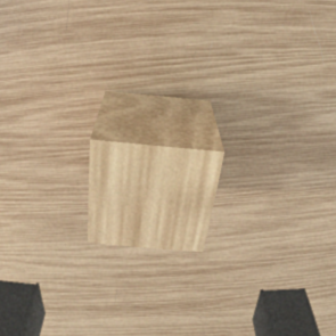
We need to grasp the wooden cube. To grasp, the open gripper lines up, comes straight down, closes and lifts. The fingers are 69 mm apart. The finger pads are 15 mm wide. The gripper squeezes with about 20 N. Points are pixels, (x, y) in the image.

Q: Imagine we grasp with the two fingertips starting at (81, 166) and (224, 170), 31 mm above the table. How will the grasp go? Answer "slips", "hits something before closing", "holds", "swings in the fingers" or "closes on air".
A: holds
